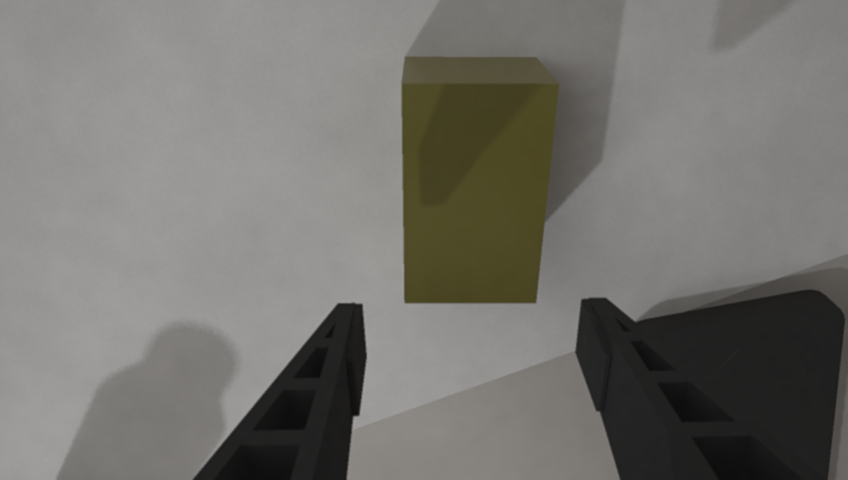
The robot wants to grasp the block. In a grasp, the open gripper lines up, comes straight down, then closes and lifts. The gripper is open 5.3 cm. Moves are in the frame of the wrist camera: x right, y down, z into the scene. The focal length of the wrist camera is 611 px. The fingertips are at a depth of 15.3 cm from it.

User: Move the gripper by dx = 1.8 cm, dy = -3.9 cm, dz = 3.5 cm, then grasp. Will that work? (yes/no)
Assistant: no

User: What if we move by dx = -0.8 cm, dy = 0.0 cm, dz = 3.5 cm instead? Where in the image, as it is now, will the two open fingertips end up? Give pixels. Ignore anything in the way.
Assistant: (351, 313) and (523, 309)

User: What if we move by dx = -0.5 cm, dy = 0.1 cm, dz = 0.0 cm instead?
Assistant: (345, 336) and (557, 331)

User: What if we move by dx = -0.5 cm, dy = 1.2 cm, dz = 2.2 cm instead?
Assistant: (356, 361) and (542, 357)

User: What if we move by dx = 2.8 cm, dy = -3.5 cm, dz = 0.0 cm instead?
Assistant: (475, 191) and (688, 186)
